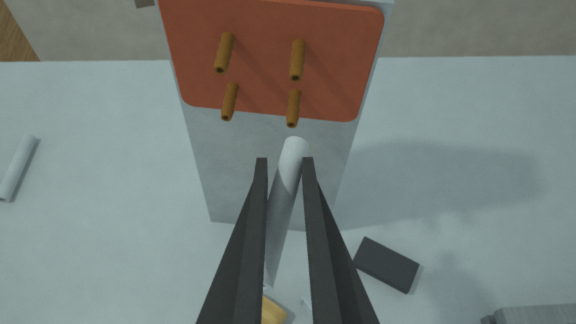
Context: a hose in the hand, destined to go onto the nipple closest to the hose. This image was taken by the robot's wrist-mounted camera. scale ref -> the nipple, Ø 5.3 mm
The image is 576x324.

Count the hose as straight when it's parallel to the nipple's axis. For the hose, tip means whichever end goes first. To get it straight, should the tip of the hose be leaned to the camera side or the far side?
Lean it 2° to the camera side.

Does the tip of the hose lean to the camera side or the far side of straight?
It leans to the far side, by 2°.

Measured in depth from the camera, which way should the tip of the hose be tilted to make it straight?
Toward the camera

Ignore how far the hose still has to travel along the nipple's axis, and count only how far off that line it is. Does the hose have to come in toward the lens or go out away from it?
out

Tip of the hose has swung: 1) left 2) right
2

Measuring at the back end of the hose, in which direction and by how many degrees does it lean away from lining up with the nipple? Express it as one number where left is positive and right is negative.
+7°

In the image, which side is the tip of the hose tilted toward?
Right

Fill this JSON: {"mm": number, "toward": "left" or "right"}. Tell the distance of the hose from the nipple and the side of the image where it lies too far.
{"mm": 2.8, "toward": "right"}

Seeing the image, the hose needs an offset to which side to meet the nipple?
The left

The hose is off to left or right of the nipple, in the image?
Right
